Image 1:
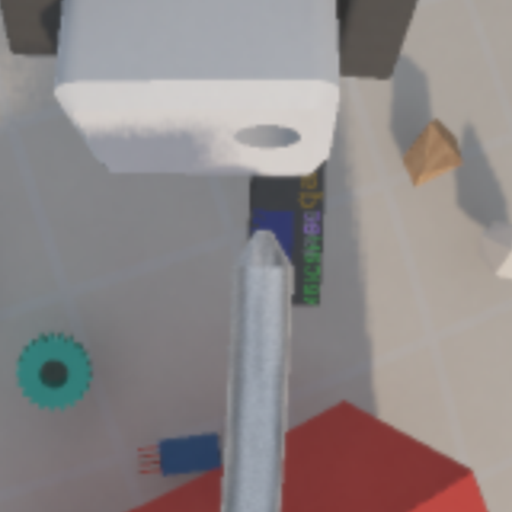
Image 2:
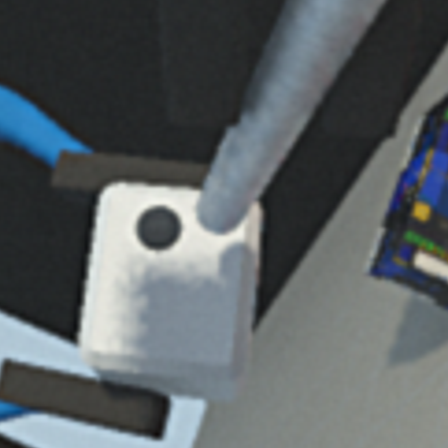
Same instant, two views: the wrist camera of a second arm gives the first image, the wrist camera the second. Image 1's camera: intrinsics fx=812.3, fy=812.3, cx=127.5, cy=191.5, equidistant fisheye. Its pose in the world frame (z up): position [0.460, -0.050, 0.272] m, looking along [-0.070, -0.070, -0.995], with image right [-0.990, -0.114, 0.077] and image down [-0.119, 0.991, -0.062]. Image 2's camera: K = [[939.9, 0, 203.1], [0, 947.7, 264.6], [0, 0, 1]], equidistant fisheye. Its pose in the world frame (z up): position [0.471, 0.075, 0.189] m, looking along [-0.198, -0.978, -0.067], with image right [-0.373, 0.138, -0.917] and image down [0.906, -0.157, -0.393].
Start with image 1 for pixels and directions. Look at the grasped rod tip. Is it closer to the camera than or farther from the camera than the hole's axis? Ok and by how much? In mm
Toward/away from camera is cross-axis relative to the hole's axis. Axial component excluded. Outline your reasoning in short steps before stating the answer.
Image 1: tip at (263, 230), hole at (267, 137)
Image 2: tip at (215, 219), hole at (158, 228)
Let g be the gap along the axis, d the offset away from image 1's camera, and s the offset to the right in image 1
s ≈ -0.3 mm
In image 1 it looks 10.7 mm out along the axis: 0.94 g + 0.35 d = 10.7
In image 2 it looks 8.1 mm across the axis (right is positive): 0.92 d + 0.4 s = 8.1
Solving: g = 8.1 mm, d = 8.9 mm
Answer: 8.9 mm farther
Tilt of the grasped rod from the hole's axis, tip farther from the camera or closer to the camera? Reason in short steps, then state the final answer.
If it were straight, the grasped rod would be seen about 76° from end-on
It's seen about 87° from end-on
Its back end leans 87 - 76 = 11° farther from the camera, so its tip points closer to the camera
Answer: Closer
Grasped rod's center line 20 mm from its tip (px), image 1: (257, 403)
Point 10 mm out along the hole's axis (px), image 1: (266, 227)
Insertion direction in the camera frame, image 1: [0.06, -0.96, 0.28]
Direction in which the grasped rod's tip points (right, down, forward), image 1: [0.04, -1.00, 0.09]
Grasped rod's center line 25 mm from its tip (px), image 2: (247, 159)
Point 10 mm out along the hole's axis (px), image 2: (152, 206)
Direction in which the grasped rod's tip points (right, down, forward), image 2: [-0.14, 0.24, 0.96]
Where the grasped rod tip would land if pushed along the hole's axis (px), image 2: (217, 236)
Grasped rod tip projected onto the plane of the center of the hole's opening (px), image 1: (264, 163)
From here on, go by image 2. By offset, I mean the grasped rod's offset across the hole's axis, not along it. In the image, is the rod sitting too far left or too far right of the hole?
Right
